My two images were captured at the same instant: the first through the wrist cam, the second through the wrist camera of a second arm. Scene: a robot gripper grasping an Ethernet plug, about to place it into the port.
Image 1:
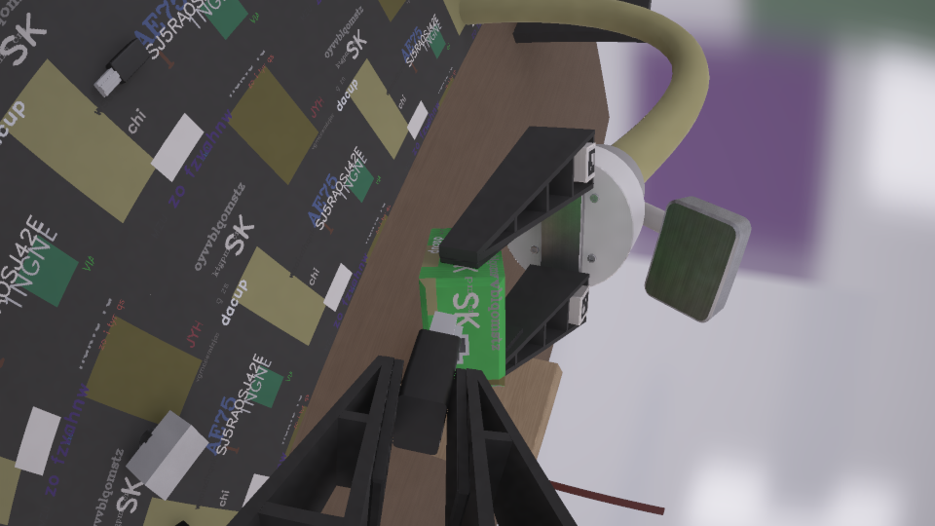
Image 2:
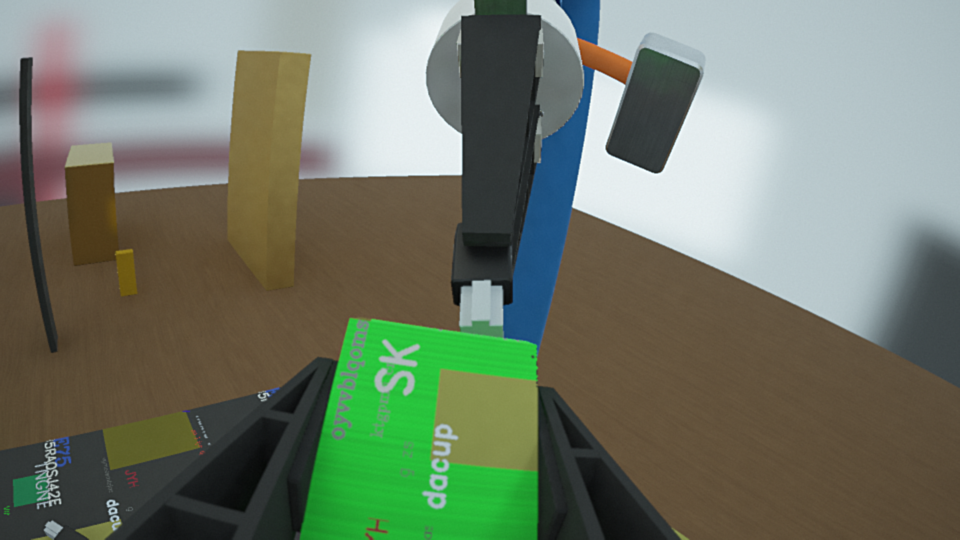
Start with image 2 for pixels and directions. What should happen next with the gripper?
Swing the Ethernet plug's tail end 5° to the near side, pivoting on its leading end. Turn it 12° counterclockwise, as seen from its tail end. Shift the Ethernet plug 13.1 mm left and 0.8 mm to the near side. Then slide it straight in.
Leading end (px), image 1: (443, 329)
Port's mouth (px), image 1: (447, 345)
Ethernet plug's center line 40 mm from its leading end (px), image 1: (419, 420)
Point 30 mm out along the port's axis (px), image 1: (442, 402)
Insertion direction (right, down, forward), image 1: [0.01, -0.38, 0.93]
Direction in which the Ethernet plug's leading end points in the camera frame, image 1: [0.09, -0.40, 0.91]
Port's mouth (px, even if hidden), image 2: (428, 365)
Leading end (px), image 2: (481, 333)
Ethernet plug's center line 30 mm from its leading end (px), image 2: (482, 258)
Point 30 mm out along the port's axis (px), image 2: (440, 277)
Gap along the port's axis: 12.2 mm
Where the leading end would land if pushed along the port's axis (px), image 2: (479, 372)
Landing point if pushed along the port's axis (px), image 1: (445, 310)
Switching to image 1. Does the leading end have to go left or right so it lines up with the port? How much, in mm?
Right, 1.8 mm
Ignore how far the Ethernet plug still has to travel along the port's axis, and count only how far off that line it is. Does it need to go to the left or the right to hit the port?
right
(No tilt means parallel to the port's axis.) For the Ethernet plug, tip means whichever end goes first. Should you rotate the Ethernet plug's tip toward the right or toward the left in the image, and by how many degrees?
Toward the left, 4°
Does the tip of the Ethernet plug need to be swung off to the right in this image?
No.
